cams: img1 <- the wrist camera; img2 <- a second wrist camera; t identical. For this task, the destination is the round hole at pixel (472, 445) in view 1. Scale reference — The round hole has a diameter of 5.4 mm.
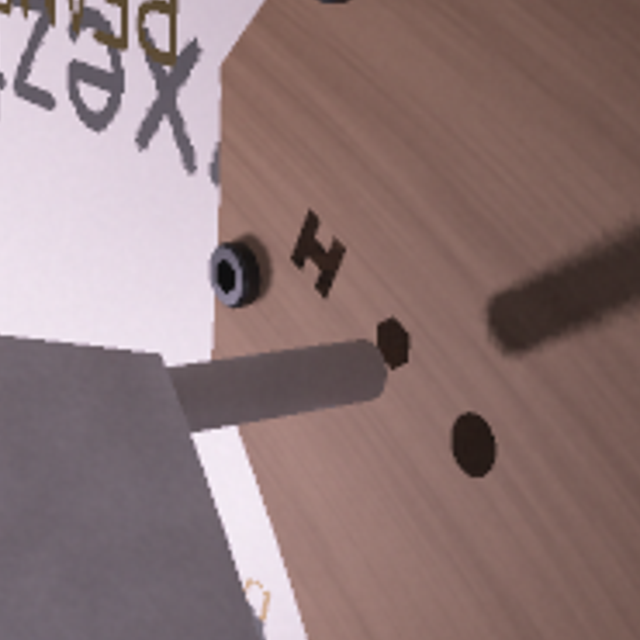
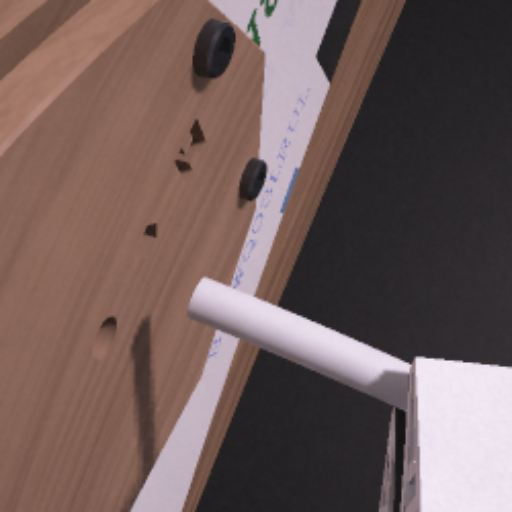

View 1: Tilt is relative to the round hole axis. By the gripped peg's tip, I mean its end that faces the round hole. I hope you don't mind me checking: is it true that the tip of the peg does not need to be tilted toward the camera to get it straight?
No

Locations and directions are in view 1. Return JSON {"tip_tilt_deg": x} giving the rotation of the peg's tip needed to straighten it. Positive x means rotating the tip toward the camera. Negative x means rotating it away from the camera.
{"tip_tilt_deg": 4}

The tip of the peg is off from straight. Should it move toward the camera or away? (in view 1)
toward

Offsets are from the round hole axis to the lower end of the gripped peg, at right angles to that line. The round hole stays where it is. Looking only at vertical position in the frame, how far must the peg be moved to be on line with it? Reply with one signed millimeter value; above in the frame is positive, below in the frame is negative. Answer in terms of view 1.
-7.9 mm

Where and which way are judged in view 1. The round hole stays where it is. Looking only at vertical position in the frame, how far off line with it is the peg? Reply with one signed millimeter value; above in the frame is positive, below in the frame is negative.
+7.9 mm

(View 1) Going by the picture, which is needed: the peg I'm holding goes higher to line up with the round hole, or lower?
lower

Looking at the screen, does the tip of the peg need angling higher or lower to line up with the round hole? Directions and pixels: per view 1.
Higher

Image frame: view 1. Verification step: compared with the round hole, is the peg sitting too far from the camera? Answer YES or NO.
YES

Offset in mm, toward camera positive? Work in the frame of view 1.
-3.2 mm
